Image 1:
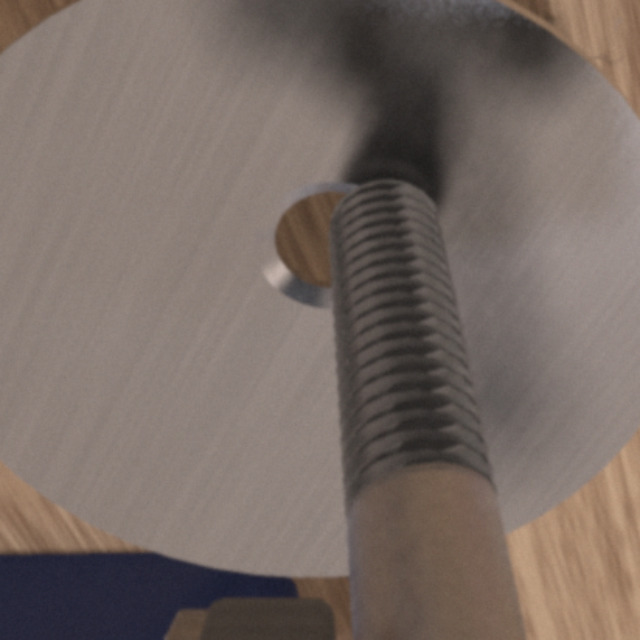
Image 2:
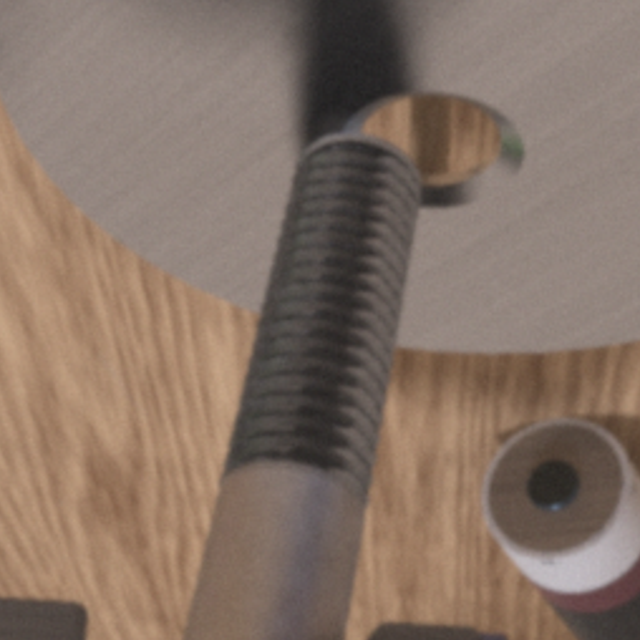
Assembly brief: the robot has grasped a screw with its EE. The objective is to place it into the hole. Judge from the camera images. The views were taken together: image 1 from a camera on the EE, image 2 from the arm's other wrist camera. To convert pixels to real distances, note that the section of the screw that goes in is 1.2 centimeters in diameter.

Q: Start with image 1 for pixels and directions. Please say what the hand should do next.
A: Tilt the screw's tail end 7.1° to the left and 3.8° toward the viewer, pivoting on its tip. Shift the screw 0.005 m to the left and 0.005 m away from the viewer. Then guide it straight in.
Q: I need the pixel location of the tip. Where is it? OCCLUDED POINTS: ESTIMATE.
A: (383,221)
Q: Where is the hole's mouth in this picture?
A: (333,247)
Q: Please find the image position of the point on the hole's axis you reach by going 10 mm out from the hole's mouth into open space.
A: (325,306)
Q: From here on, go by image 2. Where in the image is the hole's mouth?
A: (430,152)
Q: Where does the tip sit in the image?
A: (359,175)
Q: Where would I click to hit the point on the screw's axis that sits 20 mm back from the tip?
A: (324,345)
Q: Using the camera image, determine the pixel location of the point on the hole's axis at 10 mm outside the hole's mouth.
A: (427,242)
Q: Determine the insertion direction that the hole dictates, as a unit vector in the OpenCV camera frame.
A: [0.06, -0.83, 0.56]
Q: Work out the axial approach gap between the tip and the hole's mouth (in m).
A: 0.001 m
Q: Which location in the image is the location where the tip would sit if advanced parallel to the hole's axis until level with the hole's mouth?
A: (360,167)
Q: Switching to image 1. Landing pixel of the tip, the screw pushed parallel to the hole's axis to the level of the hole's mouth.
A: (384,216)
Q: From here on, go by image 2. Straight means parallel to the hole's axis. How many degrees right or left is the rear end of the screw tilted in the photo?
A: 5.5° left.
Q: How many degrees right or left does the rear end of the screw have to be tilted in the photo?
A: 5.5° right.
